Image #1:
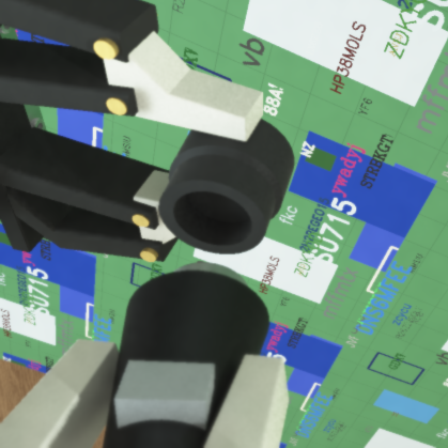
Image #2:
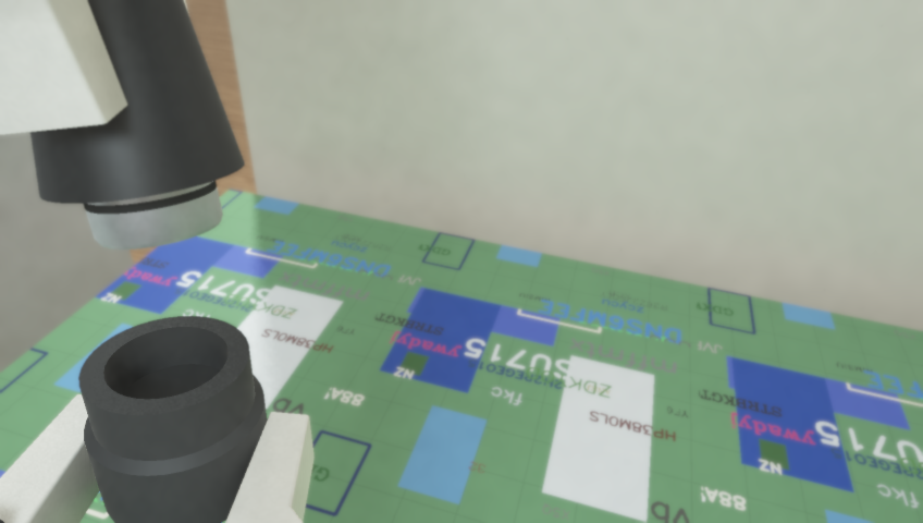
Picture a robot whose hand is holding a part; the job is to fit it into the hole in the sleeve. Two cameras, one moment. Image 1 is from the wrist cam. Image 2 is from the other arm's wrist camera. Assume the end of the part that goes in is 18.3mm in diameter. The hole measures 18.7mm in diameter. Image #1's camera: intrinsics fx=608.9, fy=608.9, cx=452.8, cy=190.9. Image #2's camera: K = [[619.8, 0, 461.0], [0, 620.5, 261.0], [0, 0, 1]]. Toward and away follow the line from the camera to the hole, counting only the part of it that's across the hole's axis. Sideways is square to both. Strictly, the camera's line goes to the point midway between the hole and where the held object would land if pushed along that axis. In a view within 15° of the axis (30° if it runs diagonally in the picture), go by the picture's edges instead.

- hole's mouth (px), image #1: (213,219)
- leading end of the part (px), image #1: (207,292)
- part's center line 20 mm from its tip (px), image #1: (187,365)
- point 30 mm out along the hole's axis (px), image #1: (167,322)
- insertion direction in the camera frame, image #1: [0.02, -0.67, 0.74]
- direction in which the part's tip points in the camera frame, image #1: [-0.14, -0.57, 0.81]
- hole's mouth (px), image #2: (168,360)
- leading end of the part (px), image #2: (162,229)
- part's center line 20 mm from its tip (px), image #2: (126,97)
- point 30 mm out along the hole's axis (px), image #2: (133,190)
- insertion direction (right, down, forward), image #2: [-0.07, 0.87, 0.49]
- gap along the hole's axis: 21 mm
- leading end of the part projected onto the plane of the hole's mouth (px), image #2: (183,340)
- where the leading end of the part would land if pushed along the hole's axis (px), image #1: (235,223)
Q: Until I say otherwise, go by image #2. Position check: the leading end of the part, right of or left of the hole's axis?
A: right
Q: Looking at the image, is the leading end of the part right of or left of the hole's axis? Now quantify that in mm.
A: 3 mm right
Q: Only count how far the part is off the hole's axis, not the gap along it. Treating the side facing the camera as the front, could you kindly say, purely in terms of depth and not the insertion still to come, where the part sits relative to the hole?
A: Behind it
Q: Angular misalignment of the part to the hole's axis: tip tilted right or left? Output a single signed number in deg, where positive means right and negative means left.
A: 4
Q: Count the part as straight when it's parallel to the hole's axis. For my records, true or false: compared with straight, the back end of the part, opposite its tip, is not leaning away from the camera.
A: False
